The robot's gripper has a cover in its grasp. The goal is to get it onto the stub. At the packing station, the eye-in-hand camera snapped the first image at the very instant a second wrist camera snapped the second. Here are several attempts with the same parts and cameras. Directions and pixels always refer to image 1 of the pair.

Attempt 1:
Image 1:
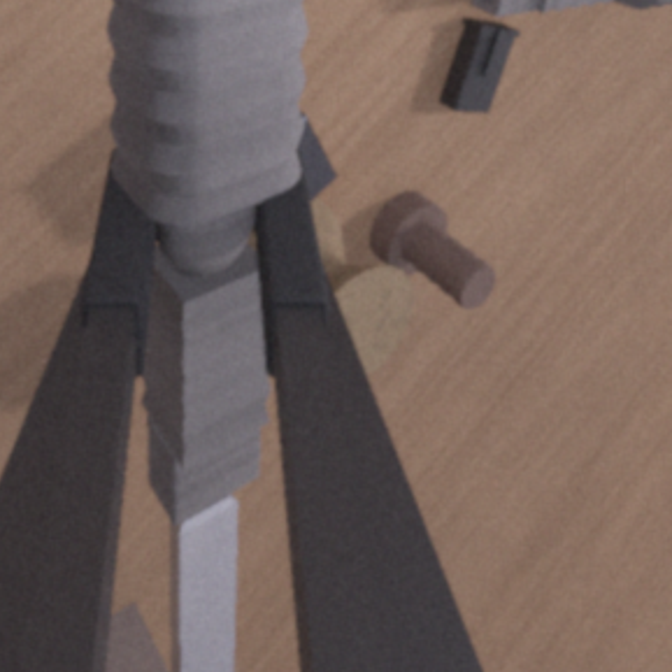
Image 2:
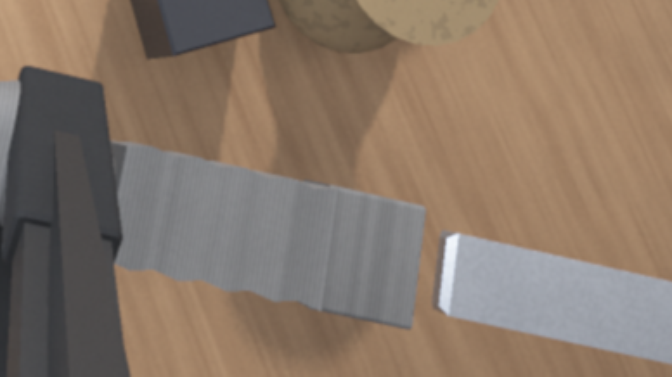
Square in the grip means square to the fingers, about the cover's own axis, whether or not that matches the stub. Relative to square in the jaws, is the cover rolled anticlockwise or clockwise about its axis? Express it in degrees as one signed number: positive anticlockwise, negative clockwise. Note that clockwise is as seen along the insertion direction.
31
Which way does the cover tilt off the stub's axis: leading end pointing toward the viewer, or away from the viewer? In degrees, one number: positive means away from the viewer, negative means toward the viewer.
0

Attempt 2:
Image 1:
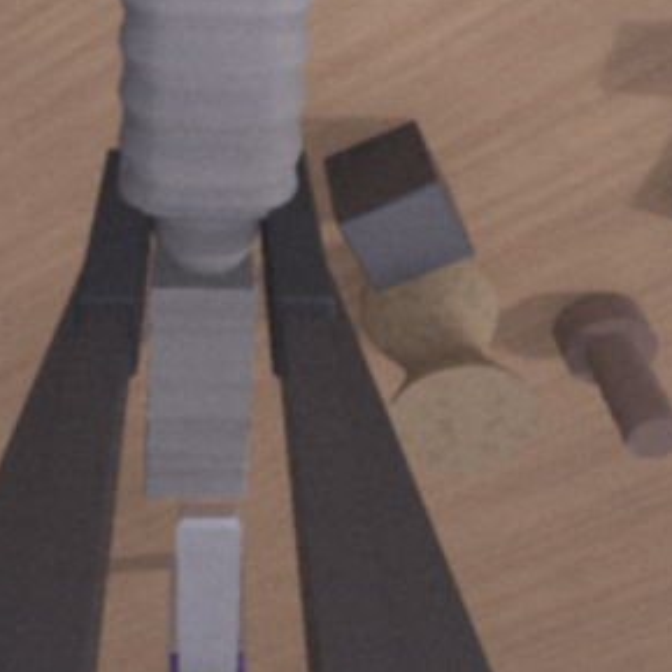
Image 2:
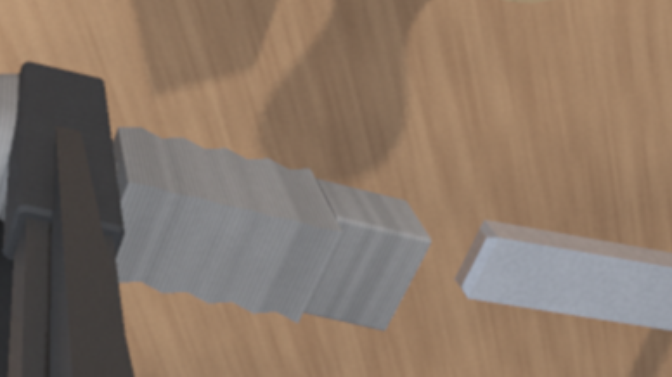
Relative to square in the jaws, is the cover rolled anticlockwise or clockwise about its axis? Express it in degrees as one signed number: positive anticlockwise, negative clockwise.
0
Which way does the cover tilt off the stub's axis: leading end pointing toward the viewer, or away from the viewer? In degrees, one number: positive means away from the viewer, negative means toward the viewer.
-4

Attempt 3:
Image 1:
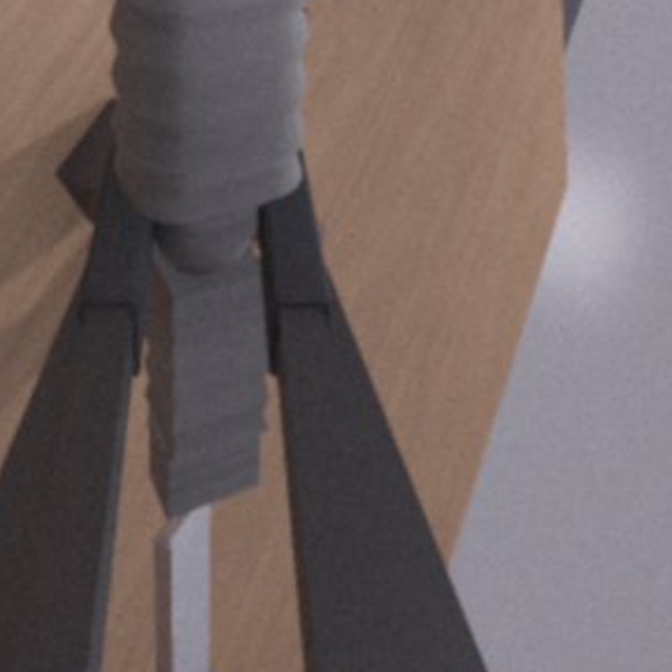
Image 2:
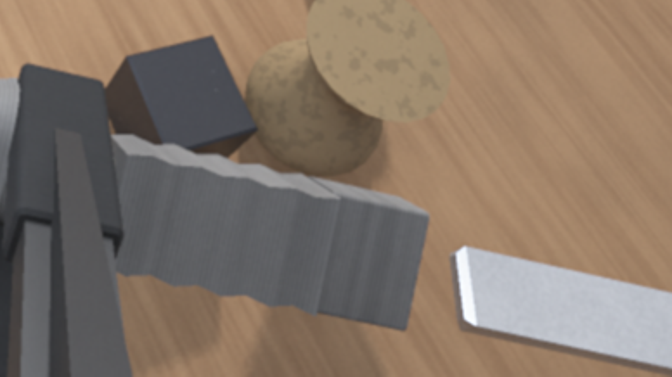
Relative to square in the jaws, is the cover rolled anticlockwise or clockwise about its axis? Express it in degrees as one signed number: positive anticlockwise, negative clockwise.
22
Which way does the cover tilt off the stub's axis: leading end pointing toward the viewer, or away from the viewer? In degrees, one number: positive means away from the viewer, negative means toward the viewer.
0
